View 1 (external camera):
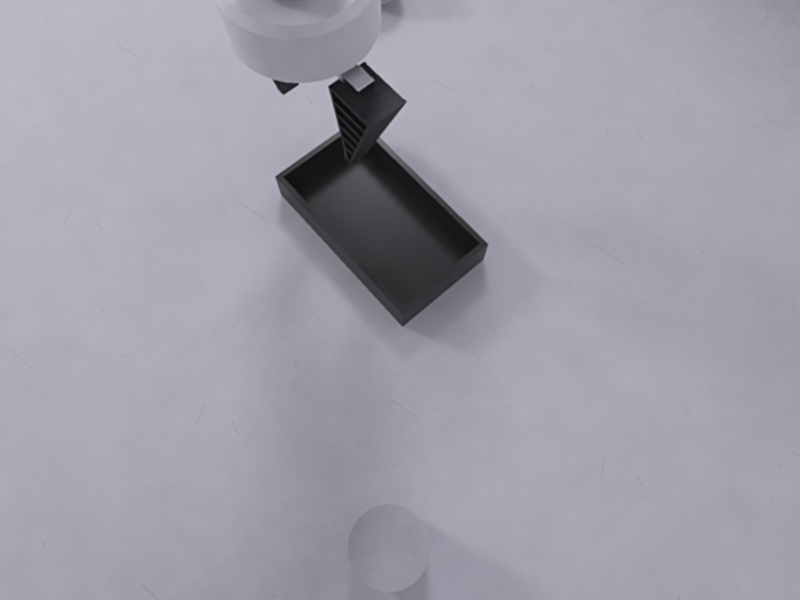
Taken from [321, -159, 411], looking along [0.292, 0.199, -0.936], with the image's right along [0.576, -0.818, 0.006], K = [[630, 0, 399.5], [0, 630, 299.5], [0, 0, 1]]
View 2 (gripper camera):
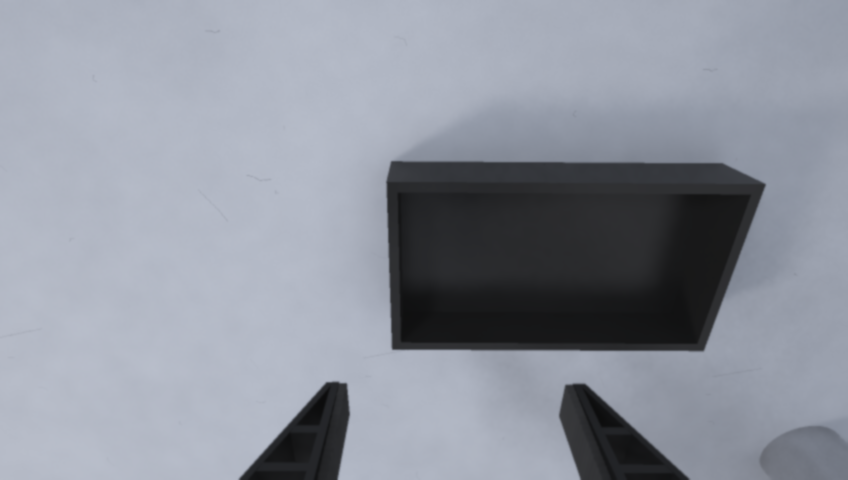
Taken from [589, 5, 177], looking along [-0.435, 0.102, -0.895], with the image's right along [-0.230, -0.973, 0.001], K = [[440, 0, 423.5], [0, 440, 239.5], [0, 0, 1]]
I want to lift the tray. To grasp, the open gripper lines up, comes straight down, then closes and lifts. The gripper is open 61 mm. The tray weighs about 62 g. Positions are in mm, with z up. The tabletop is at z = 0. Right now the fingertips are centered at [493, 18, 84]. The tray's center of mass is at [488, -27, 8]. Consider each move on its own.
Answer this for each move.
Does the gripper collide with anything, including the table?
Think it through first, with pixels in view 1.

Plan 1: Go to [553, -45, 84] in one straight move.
Path of the gripper's tip: [321, 120] to [459, 104]
Height above the table: 84 mm to 84 mm
Nothing is in the way.
Answer: No.

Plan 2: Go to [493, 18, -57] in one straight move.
Path of the gripper's tip: [321, 120] to [340, 225]
Height above the table: 84 mm to -57 mm
After 82 mm, a finger hits the tray at [367, 213].
Answer: Yes.

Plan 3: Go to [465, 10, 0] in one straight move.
Path of the gripper's tip: [321, 120] to [320, 224]
Height above the table: 84 mm to 0 mm
After 62 mm, a finger hits the tray at [285, 170].
Answer: Yes.
